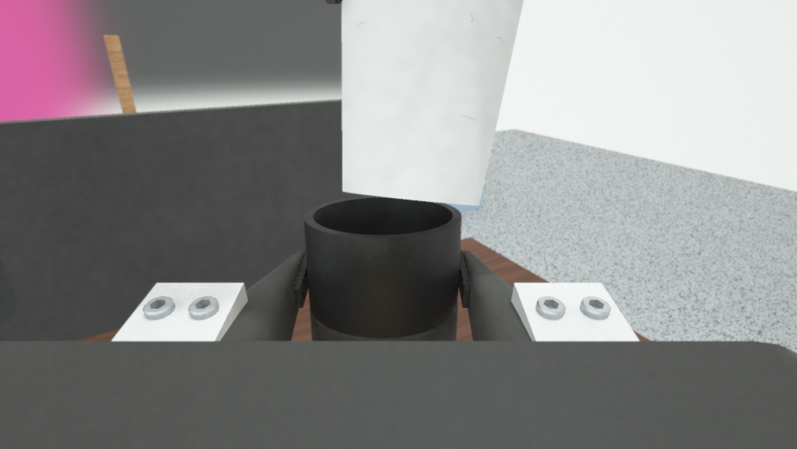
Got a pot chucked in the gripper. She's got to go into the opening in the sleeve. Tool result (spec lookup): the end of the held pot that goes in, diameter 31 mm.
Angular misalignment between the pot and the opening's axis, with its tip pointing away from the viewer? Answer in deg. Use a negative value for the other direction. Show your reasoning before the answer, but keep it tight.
If it were straight, the pot would be seen about 77° from end-on
It's seen about 89° from end-on
Its tail end leans 89 - 77 = 12° away from the viewer, so its tip points toward the viewer
Final answer: -12
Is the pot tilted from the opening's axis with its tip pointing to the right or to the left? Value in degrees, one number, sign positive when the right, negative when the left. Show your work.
Tip at (410, 197)
30 mm back along its center line: (424, 63)
If it were straight, that would be at (411, 57)
The difference has a component of 14.4 px to the right
At about 4.65 px/mm, that's 14.4 / 4.65 = 3.1 mm
Its tail end leans asin(3.1 / 30) = 6° that way, so its tip points to the left
Final answer: -6
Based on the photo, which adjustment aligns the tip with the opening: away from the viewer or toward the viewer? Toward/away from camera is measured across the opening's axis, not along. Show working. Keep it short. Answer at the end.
Tip at (410, 197), opening at (383, 213)
Gap along the axis ≈ 5.6 mm
Pushed straight in, it lands at (410, 221)
Its miss has a component of 8.3 px toward the viewer
Scale that way ≈ 1.14 px/mm
Offset = 8.3 / 1.14 = 7.3 mm
Final answer: Away
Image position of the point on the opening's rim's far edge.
(384, 197)
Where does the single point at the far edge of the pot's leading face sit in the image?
(407, 196)
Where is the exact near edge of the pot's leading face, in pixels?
(415, 200)
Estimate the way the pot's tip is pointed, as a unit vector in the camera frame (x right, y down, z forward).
[-0.10, 0.99, 0.09]
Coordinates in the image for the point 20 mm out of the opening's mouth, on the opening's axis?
(382, 131)
